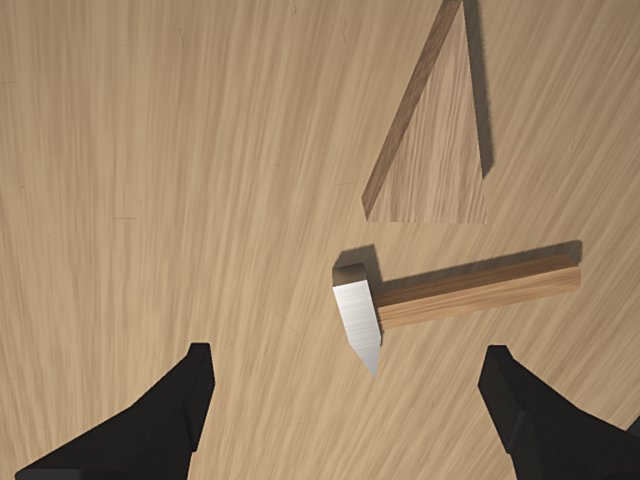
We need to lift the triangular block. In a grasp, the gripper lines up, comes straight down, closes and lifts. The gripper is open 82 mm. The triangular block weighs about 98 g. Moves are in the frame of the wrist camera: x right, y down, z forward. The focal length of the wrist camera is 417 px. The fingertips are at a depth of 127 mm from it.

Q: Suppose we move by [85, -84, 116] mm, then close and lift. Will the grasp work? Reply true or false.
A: false
